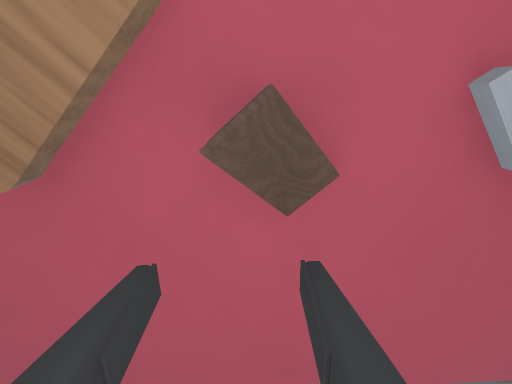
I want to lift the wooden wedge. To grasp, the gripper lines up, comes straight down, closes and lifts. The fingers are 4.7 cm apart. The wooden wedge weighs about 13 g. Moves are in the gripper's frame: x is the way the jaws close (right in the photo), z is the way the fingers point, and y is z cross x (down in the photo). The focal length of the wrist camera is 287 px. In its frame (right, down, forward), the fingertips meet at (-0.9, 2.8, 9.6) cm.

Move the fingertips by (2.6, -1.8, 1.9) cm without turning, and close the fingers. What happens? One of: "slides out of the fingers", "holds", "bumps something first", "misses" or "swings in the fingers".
slides out of the fingers

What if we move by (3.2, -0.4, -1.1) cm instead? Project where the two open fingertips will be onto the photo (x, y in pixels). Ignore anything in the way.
(254, 286) and (414, 282)

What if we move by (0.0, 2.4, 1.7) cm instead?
(179, 302) and (292, 299)

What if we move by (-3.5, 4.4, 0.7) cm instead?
(93, 360) and (208, 358)

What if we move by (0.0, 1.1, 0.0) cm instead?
(163, 305) and (299, 302)
